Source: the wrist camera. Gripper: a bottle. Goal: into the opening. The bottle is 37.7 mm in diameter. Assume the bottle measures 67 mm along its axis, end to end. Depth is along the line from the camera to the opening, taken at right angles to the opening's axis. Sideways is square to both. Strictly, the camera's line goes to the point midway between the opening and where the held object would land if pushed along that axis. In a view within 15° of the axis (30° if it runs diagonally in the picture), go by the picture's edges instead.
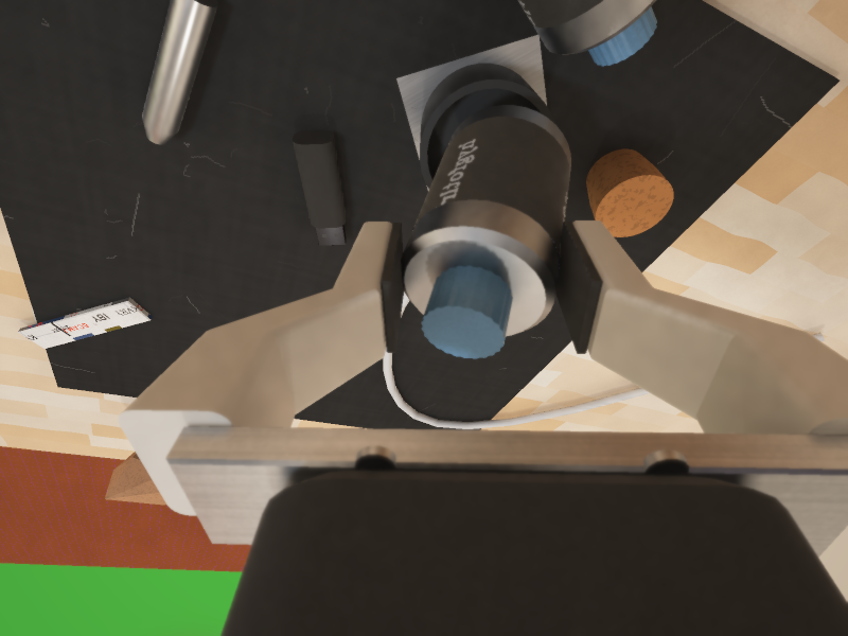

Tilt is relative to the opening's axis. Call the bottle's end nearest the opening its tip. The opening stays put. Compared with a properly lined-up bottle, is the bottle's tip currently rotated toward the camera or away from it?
The tip is rotated 7.9° toward the camera.

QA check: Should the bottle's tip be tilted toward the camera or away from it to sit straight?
The tip should be tilted 7.9° away from the camera.

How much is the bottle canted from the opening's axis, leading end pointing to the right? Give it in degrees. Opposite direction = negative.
19.5

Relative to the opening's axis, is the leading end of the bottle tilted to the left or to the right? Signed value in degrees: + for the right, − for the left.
19.5

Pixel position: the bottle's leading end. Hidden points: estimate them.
[507, 161]

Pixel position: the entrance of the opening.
[488, 155]

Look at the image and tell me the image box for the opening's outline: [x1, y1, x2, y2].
[427, 89, 550, 212]

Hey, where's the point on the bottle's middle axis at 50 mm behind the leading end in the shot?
[476, 278]

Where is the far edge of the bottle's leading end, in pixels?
[525, 204]

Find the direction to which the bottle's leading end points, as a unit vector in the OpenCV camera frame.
[0.26, -0.76, 0.59]

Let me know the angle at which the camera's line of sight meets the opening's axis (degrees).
18.9°

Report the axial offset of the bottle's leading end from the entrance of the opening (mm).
8 mm

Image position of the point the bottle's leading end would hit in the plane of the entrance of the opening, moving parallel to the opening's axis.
[504, 153]

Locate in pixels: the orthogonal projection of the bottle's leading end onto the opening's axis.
[491, 164]
